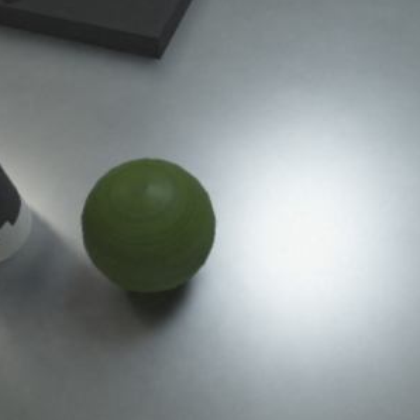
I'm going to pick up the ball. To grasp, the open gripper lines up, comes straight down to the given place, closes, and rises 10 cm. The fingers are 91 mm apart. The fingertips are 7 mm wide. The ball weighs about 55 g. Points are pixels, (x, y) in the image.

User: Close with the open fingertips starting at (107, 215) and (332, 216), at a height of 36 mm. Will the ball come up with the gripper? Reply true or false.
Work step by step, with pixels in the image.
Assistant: Way in: a finger hits the ball at (98, 199).
Answer: false
